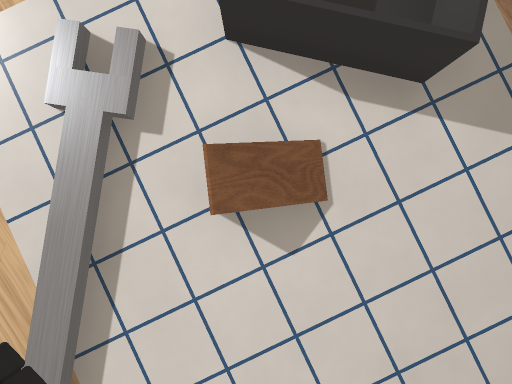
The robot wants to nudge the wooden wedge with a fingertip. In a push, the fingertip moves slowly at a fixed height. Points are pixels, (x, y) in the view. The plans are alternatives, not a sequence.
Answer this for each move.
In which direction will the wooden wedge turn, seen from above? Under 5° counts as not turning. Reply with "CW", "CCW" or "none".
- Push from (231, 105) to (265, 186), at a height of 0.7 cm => CW
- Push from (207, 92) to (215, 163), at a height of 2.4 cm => CCW
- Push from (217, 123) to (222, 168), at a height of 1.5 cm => CCW
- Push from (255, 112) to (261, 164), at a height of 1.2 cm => CW
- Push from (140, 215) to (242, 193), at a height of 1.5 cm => CCW
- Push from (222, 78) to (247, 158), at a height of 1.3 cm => none
